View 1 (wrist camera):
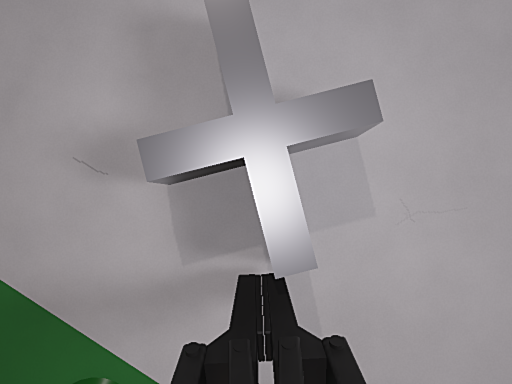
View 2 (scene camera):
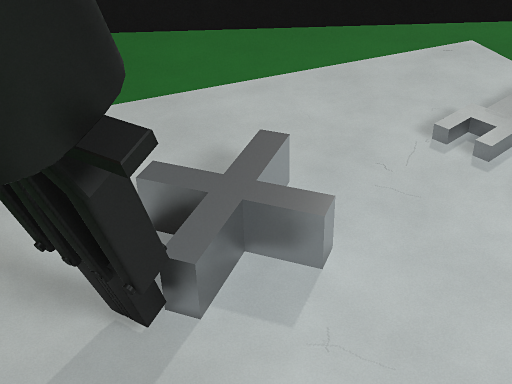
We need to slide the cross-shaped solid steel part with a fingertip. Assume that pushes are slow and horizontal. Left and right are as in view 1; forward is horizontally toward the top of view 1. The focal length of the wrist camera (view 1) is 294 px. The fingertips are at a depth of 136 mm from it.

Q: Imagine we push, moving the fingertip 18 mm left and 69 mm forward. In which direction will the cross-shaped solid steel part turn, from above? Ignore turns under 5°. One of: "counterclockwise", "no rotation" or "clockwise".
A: clockwise

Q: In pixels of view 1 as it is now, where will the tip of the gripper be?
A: (222, 136)

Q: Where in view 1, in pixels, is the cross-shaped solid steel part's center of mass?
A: (259, 138)
